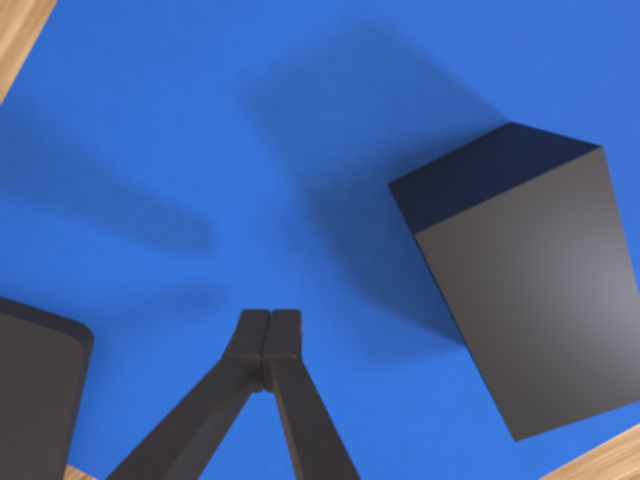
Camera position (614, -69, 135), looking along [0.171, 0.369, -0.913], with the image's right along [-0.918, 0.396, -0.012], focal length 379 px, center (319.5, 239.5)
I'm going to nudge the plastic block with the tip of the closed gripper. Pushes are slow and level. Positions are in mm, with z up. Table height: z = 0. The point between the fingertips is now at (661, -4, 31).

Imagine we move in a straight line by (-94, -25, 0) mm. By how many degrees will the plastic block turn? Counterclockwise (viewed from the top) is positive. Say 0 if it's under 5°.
-48
